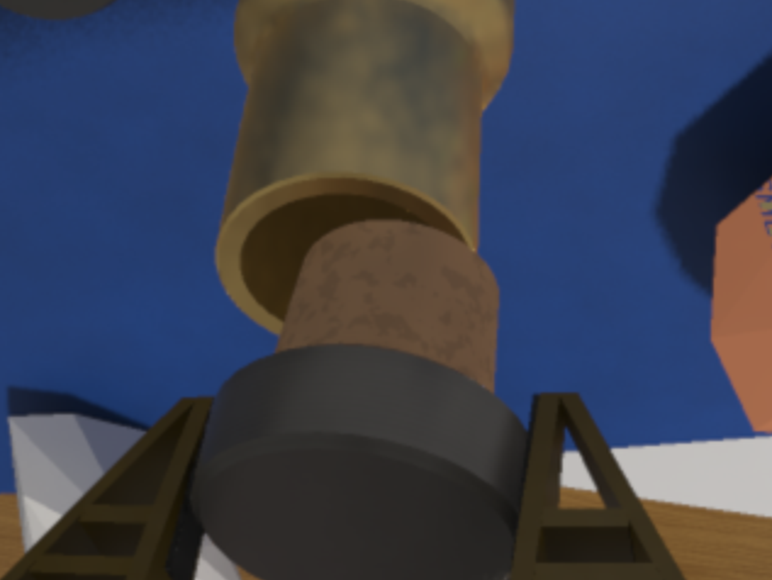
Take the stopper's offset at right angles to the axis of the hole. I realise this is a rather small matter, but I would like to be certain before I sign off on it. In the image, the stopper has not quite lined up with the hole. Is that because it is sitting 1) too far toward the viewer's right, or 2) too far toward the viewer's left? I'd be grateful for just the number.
1
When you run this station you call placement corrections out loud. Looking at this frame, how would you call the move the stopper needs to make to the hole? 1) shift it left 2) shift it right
1
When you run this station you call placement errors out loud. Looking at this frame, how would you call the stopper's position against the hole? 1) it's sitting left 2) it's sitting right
2
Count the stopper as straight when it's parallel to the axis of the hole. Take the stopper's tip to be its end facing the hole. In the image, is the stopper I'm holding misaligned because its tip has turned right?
Yes
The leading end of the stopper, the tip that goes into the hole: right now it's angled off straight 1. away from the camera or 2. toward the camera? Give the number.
2
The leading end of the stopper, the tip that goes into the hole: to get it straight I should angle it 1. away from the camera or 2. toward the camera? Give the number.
1
